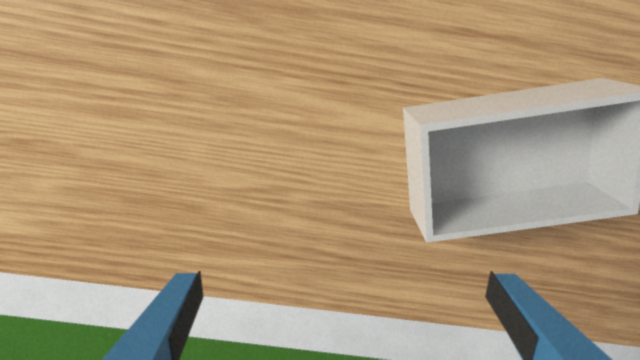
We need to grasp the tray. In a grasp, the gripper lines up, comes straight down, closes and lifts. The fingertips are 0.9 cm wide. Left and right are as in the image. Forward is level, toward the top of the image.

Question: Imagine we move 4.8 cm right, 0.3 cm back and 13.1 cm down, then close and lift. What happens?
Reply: It's held firmly, and lifts cleanly.

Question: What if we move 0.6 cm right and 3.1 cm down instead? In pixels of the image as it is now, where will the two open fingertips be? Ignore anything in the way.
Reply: [240, 230] and [469, 231]
